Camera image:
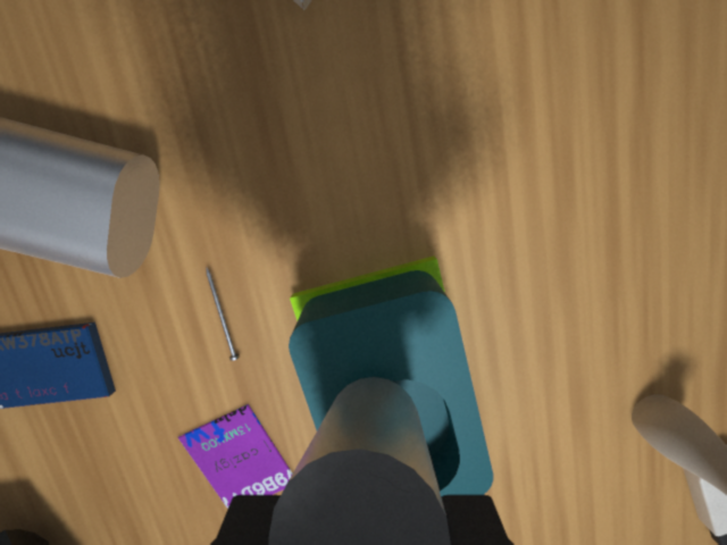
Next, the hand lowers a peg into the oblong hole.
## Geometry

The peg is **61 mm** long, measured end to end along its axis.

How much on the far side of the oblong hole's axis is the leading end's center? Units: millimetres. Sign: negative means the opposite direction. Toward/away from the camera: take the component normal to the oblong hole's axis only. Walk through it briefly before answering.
Leading end at x=373, y=447, oblong hole at x=407, y=442
Gap along the axis ≈ 9.4 mm
Pushed straight in, it lands at x=372, y=428
Its miss has a component of 17.4 px to the near side
Scale that way ≈ 2.65 px/mm
Offset = 17.4 / 2.65 = 6.6 mm
Answer: -6.6

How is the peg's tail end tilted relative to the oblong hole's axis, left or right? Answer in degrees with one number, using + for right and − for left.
-2

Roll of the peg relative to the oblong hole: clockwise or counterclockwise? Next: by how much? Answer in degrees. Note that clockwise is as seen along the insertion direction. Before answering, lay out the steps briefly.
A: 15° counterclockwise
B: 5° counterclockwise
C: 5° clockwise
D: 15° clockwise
Across its leading end, its midline runs from x=328, y=445 to x=419, y=449
Matched to the oblong hole, that would run from x=330, y=458 to x=417, y=436
So it's rolled about 15° clockwise
Answer: D

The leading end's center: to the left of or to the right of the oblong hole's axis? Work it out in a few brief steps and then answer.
Leading end at x=373, y=447, oblong hole at x=407, y=442
Gap along the axis ≈ 9.4 mm
Pushed straight in, it lands at x=372, y=428
Its miss has a component of 33.2 px left
Scale that way ≈ 3.04 px/mm
Offset = 33.2 / 3.04 = 10.9 mm
Answer: Left

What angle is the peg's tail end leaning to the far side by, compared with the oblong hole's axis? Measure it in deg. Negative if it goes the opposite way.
-19

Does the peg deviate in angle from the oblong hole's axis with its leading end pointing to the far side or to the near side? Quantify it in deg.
Far side, 19°

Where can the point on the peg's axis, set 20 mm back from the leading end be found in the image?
x=370, y=475

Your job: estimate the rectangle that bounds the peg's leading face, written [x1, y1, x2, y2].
[328, 378, 419, 518]

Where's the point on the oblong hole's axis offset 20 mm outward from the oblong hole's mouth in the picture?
x=416, y=488

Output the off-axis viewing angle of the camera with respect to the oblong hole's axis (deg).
38°

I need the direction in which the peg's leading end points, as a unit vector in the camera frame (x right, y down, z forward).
[0.07, 0.08, 0.99]

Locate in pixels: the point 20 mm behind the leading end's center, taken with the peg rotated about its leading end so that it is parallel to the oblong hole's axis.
x=376, y=500

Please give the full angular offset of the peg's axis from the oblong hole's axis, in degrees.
19°
